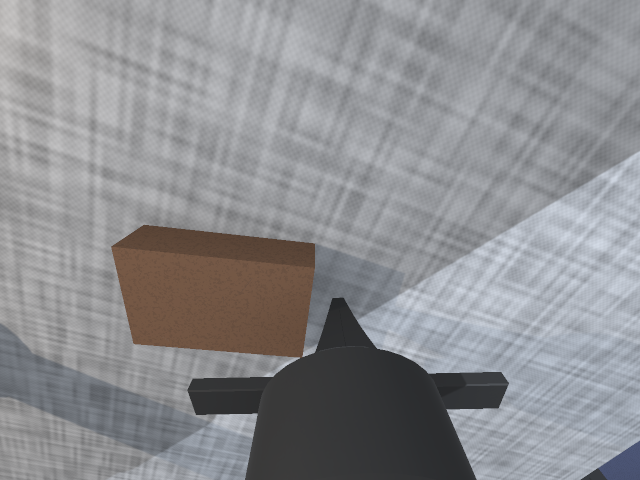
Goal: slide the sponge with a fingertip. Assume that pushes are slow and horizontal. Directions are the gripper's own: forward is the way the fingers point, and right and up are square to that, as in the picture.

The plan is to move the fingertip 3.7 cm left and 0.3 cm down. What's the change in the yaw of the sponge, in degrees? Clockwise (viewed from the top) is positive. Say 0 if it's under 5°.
8

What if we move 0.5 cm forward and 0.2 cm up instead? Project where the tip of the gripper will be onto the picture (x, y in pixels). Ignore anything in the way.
(337, 298)

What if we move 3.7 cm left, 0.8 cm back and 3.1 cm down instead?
(277, 355)

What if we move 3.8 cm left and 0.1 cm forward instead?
(273, 306)

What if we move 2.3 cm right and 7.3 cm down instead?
(369, 386)
